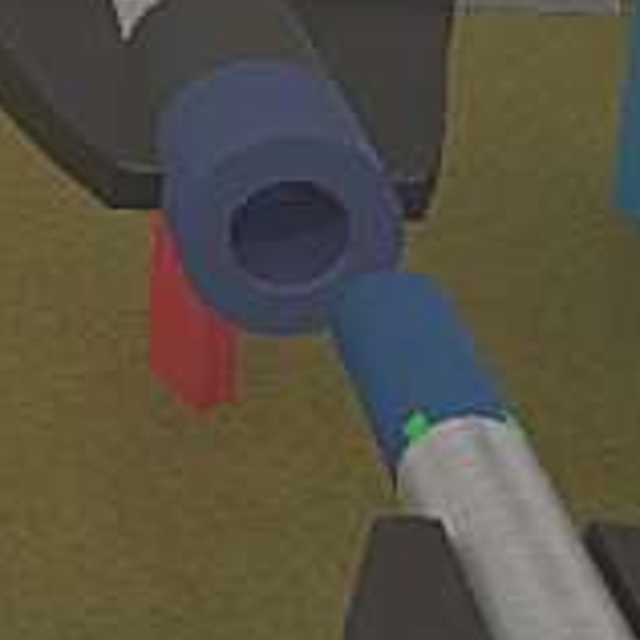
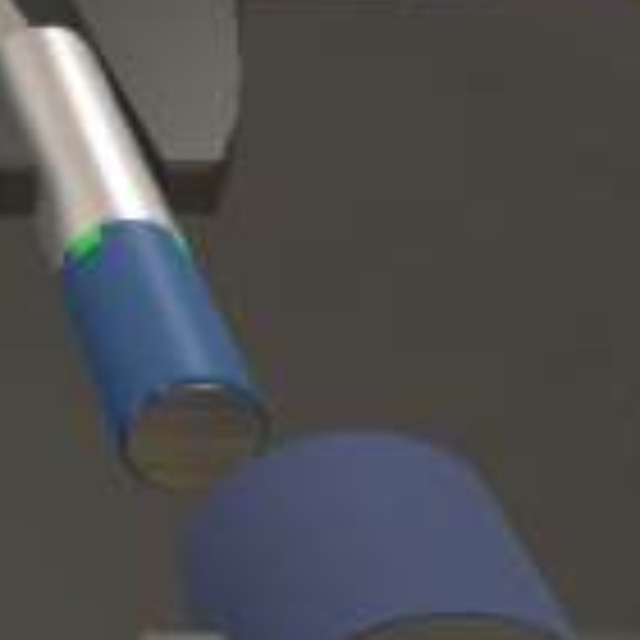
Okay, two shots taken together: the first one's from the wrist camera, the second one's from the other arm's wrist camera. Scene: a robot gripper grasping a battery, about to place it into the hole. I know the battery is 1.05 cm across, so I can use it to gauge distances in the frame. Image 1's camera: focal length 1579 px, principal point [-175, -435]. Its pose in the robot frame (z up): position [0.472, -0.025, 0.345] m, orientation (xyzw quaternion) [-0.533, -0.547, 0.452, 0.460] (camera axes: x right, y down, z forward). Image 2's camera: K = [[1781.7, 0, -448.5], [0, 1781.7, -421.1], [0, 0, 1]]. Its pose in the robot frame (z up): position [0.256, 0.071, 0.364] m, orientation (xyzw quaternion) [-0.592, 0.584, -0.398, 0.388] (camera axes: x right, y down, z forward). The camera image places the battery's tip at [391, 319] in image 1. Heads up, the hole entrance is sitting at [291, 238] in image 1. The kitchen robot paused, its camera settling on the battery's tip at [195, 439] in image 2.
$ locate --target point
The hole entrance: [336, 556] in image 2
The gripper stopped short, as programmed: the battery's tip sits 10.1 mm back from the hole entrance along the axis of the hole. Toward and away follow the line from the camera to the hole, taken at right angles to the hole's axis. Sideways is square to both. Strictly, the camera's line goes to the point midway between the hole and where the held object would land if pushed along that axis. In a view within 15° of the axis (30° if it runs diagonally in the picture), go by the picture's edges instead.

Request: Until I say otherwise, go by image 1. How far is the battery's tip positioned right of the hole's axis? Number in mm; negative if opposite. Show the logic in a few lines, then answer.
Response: Tip at [391, 319], hole at [291, 238]
Gap along the axis ≈ 10.1 mm
Pushed straight in, it lands at [353, 244]
Its miss has a component of 54.5 px right
Scale that way ≈ 10.99 px/mm
Offset = 54.5 / 10.99 = 5.0 mm
=> 5.0
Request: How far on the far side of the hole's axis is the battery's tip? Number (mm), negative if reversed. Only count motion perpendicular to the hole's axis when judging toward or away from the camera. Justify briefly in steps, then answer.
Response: Image 1: tip at [391, 319], hole at [291, 238]
Image 2: tip at [195, 439], hole at [336, 556]
Let g be the gap along the axis, d the offset away from image 1's camera, and s the offset to the right in image 1
s ≈ 5.0 mm
In image 1 it looks 8.5 mm out along the axis: 0.62 g + 0.78 d - 0.02 s = 8.5
In image 2 it looks 9.4 mm out along the axis: 0.78 g - 0.35 d + 0.51 s = 9.4
Solving: g = 10.1 mm, d = 3.0 mm
=> 3.0
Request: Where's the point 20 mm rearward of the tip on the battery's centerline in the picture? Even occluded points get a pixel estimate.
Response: [482, 508]
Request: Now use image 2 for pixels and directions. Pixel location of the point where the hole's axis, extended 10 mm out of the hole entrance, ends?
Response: [278, 436]
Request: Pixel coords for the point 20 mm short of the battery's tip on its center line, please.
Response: [113, 246]
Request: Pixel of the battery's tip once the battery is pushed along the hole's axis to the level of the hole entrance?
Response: [247, 560]
